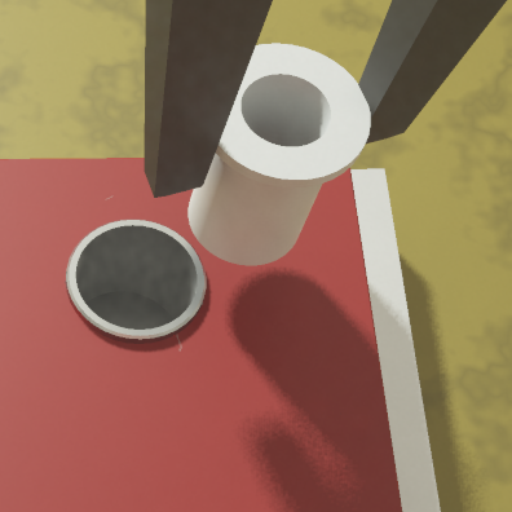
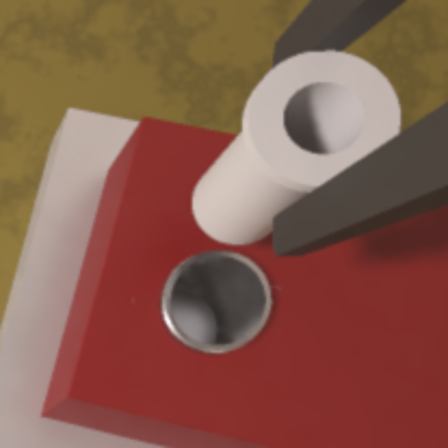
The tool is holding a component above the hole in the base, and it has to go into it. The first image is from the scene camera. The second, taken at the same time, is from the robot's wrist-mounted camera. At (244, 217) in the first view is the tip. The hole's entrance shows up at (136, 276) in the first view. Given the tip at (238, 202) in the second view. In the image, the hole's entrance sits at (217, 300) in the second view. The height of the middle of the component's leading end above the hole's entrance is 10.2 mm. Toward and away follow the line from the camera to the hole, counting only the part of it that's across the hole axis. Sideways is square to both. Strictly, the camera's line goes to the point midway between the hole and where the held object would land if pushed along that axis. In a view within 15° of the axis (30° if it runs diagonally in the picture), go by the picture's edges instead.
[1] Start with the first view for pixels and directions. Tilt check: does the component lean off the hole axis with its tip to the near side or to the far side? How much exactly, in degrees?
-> 1 deg to the near side
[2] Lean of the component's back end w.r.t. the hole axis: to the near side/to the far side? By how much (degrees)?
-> 1 deg to the far side
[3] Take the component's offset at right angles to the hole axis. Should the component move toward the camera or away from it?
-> toward
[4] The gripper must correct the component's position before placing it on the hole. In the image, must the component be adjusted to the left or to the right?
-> To the left
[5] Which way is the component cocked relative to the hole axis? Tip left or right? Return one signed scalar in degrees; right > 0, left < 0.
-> -3
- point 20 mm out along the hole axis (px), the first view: (149, 210)
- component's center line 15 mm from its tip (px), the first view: (265, 163)
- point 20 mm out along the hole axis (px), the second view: (266, 266)
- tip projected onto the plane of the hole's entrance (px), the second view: (214, 223)
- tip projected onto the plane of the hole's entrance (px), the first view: (234, 250)
